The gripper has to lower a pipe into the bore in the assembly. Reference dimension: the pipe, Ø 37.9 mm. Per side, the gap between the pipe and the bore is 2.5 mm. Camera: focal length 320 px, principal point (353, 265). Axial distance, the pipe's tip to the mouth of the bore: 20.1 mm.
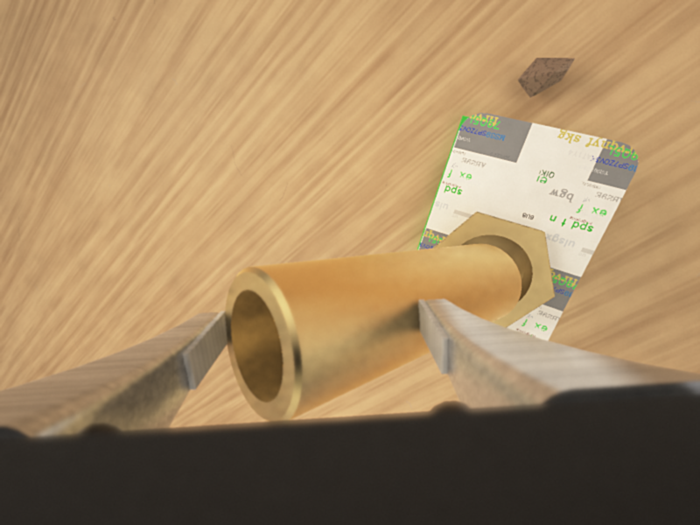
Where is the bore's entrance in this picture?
(488, 274)

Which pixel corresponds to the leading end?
(480, 282)

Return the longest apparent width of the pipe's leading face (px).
79

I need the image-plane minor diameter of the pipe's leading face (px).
73

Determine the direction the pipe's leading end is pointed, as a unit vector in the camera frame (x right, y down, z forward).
[0.73, -0.09, 0.68]

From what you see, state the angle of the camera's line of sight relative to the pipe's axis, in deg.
27

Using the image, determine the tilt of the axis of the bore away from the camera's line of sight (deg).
14

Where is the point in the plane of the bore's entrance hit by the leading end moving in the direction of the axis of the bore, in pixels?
(479, 272)

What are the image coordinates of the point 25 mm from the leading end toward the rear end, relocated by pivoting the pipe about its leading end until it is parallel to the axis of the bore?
(482, 298)

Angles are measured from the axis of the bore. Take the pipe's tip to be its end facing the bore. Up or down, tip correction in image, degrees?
Up 3°

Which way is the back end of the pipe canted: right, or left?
It's canted left.

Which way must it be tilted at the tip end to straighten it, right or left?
left

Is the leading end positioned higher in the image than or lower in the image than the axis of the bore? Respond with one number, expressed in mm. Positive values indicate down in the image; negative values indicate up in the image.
-0.3

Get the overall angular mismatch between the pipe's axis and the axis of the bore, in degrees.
28
